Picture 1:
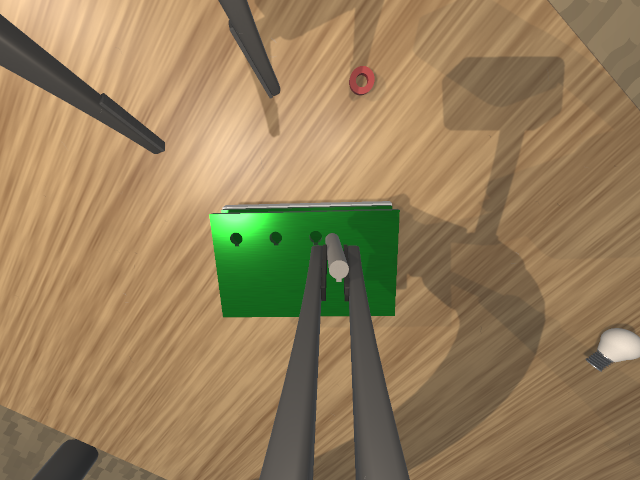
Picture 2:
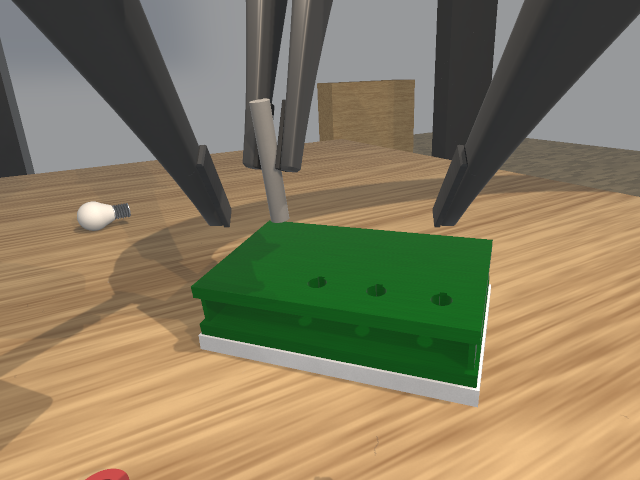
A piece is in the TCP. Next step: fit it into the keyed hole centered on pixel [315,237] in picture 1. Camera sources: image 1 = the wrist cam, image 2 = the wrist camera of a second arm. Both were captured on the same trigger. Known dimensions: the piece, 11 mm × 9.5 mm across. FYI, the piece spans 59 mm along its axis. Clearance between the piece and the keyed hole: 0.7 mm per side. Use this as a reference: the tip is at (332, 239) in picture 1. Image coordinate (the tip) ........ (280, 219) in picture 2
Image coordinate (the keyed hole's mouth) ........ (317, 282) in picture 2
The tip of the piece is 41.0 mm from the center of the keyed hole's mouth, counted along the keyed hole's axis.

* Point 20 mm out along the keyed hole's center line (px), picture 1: (314, 243)
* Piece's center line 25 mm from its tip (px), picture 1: (334, 249)
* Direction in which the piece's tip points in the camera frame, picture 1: [-0.01, -0.24, 0.97]
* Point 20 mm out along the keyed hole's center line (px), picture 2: (314, 251)
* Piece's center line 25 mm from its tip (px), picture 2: (272, 172)
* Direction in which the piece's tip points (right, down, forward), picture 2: [0.11, 0.90, 0.42]
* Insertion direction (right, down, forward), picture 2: [0.07, 0.90, 0.42]
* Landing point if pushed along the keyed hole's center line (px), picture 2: (289, 287)
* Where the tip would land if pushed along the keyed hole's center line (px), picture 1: (331, 227)
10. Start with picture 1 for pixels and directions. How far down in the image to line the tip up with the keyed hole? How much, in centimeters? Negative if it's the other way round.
0.85
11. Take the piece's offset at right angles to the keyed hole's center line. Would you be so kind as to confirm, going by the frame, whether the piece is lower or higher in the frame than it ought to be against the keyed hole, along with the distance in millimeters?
Higher, 8.5 mm
